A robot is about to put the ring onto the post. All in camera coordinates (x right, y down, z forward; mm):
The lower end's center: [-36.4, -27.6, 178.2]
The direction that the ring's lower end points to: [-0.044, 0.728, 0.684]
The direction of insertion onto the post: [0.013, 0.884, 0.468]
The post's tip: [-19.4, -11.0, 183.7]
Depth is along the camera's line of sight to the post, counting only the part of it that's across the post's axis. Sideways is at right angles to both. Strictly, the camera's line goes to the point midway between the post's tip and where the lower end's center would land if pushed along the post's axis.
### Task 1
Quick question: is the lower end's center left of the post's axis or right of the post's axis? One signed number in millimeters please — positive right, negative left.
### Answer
-16.1
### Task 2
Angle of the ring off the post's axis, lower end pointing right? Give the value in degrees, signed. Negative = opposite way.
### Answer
-1
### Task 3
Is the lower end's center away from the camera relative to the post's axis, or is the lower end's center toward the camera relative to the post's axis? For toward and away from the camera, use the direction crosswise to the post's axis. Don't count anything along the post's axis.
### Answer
Away
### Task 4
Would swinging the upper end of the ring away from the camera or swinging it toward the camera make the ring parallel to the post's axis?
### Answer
Away
